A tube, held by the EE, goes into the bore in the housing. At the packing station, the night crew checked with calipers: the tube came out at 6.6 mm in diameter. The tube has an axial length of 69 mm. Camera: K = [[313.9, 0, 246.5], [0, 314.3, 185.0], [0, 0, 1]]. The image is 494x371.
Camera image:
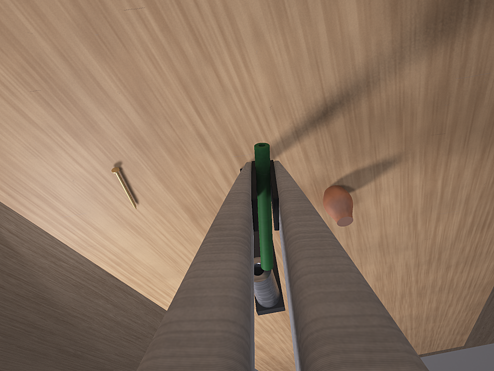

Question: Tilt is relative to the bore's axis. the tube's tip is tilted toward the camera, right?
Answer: yes
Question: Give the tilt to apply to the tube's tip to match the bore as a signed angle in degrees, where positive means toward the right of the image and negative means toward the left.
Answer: +13°
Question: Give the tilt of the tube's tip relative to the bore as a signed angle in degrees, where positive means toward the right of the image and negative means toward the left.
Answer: -13°
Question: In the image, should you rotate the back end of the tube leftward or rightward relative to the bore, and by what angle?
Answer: Leftward, 13°
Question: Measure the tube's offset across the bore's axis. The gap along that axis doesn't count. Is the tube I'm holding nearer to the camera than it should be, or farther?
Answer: It's nearer than it should be.
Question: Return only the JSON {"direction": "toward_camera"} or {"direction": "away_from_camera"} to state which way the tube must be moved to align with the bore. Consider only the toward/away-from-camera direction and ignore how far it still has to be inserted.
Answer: {"direction": "away_from_camera"}
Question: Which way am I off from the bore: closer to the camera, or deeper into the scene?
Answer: Closer to the camera.
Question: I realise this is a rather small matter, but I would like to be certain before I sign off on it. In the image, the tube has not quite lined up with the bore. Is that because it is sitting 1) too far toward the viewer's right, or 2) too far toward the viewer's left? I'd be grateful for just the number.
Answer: 1
